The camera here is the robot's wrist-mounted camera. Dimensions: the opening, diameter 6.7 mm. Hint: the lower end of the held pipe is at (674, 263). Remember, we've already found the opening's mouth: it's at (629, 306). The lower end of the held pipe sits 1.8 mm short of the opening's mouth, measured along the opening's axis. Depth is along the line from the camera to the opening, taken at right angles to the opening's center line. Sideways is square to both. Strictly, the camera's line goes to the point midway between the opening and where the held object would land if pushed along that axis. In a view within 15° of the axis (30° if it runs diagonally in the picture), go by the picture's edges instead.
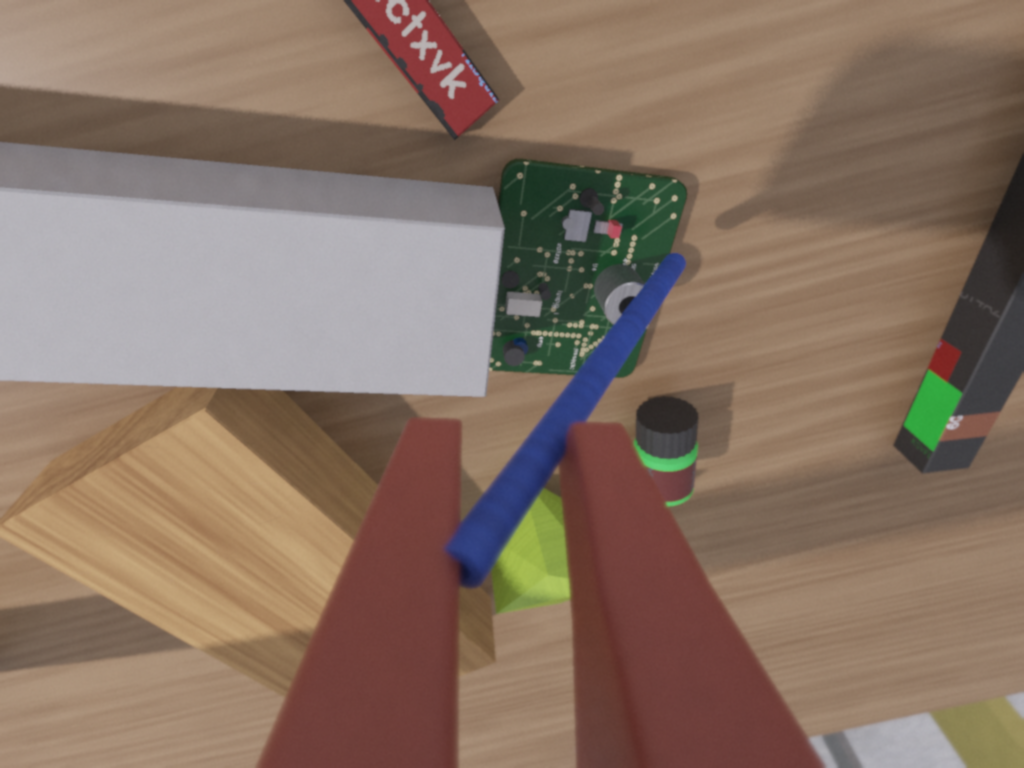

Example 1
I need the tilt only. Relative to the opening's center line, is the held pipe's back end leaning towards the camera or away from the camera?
Towards
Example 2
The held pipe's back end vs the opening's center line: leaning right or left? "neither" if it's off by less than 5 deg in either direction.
Left
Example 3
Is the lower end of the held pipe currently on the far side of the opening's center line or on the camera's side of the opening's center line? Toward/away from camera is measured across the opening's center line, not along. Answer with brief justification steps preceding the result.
Leading end at (674, 263), opening at (629, 306)
Gap along the axis ≈ 1.8 mm
Pushed straight in, it lands at (672, 261)
Its miss has a component of 9.9 px towards the camera
Scale that way ≈ 2.96 px/mm
Offset = 9.9 / 2.96 = 3.3 mm
Answer: Camera's side
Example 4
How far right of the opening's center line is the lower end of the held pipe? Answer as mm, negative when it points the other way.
17.0
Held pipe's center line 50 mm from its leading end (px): (624, 334)
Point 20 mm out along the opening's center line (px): (650, 339)
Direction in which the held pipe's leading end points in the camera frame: [0.44, -0.47, 0.77]
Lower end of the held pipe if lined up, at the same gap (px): (631, 308)
